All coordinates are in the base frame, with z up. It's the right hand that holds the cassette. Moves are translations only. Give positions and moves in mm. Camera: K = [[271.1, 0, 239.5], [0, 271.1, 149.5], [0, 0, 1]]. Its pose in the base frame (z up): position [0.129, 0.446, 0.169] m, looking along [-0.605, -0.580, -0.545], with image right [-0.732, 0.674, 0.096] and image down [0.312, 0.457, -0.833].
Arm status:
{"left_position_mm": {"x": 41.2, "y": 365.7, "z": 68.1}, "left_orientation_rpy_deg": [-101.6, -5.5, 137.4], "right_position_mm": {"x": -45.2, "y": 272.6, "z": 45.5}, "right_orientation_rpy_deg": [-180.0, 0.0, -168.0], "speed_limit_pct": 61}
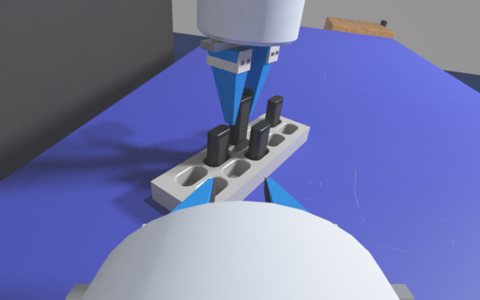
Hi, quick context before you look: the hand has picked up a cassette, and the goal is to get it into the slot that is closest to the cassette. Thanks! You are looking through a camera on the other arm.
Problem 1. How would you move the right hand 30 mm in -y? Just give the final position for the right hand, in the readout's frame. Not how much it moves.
{"x": -45.2, "y": 242.6, "z": 45.5}

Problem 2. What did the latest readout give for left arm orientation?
[-101.6, -5.5, 137.4]
